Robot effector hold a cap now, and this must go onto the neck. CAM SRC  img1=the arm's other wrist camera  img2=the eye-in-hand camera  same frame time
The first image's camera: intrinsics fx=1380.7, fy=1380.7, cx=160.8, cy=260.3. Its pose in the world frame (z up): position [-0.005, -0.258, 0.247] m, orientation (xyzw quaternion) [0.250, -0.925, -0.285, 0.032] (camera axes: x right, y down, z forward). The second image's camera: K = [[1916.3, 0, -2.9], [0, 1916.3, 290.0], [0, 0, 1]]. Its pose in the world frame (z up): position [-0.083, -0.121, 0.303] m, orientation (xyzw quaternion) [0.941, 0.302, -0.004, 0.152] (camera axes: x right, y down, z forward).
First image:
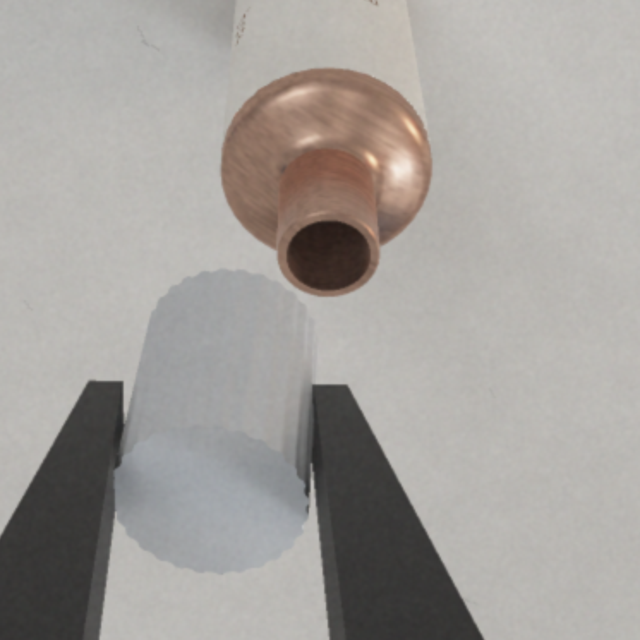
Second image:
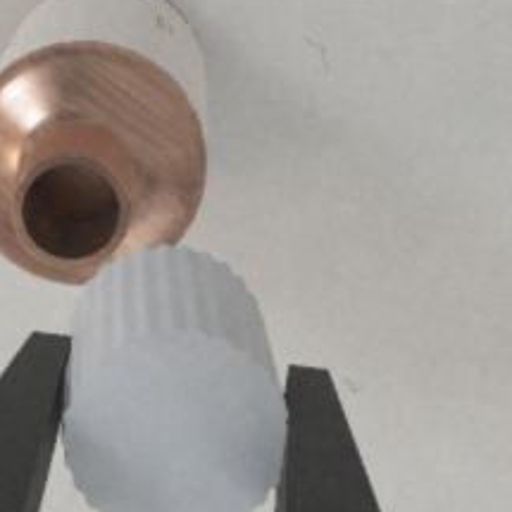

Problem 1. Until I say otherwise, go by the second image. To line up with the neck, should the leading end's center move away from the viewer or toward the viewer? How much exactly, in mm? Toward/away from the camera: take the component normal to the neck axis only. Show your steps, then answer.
The second image: leading end at [165, 339], neck at [70, 212]
The first image: leading end at [232, 340], neck at [328, 256]
Let g be the gap along the axis, d the offset away from the second image's camera, and s the offset to the right in the second image
s ≈ 12.3 mm
In the second image it looks 10.3 mm out along the axis: 0.25 g + 0.96 d - 0.11 s = 10.3
In the first image it looks 9.6 mm out along the axis: 0.54 g - 0.84 d - 0.1 s = 9.6
Solving: g = 27.7 mm, d = 4.9 mm
=> Toward, 4.9 mm
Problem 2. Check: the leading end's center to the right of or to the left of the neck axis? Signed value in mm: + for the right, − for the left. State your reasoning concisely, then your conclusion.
Leading end at [165, 339], neck at [70, 212]
Gap along the axis ≈ 27.4 mm
Pushed straight on, it lands at [169, 267]
Its miss has a component of 105.6 px to the right
Scale that way ≈ 8.61 px/mm
Offset = 105.6 / 8.61 = 12.3 mm
=> 12.3
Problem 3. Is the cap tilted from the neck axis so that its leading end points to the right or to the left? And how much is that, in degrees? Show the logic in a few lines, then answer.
Leading end at [165, 339]
20 mm back along its center line: [172, 407]
If it were straight, that would be at [162, 406]
The difference has a component of 10.0 px to the right
At about 10.81 px/mm, that's 10.0 / 10.81 = 0.9 mm
Its back end leans asin(0.9 / 20) = 3° that way, so its leading end points to the left
=> Left, 3°
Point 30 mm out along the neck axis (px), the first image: [333, 393]
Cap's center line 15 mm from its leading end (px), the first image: [220, 421]
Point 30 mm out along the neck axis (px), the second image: [52, 284]
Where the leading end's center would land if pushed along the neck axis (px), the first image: [240, 220]
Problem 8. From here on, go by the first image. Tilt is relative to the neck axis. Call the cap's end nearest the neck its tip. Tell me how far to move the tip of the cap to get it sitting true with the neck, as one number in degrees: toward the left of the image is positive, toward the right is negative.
3°
